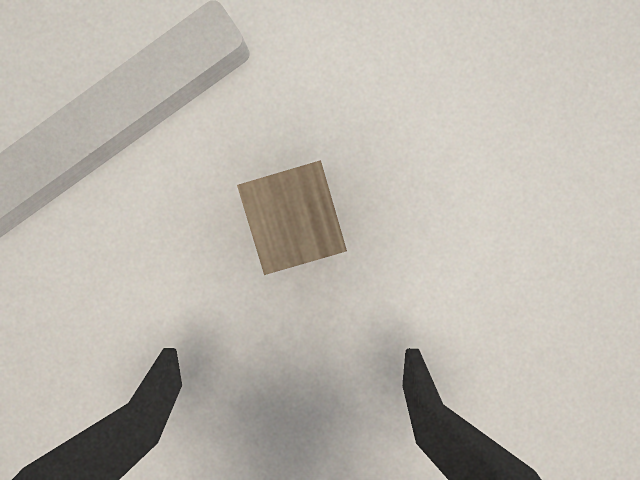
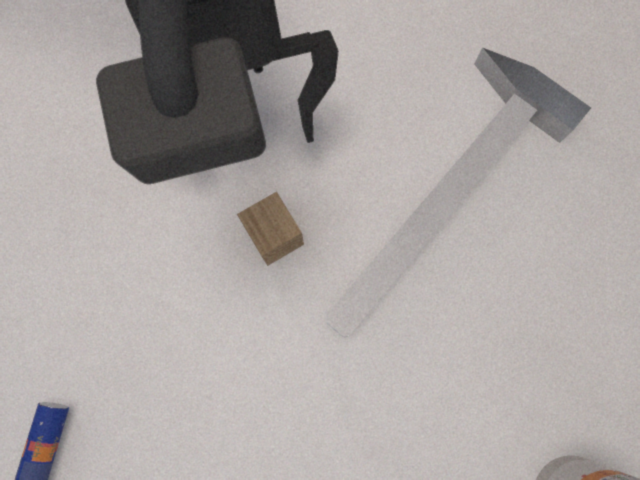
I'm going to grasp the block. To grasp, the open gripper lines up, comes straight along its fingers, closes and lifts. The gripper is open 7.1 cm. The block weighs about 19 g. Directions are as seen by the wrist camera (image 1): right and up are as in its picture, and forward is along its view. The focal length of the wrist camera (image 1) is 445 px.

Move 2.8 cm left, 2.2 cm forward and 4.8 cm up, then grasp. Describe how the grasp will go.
A finger hits the block on the way in.

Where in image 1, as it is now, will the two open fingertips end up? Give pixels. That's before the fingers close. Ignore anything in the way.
[122, 220] and [315, 220]

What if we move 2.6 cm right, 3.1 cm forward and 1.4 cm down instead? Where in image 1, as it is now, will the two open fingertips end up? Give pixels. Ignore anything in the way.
[273, 380] and [457, 380]
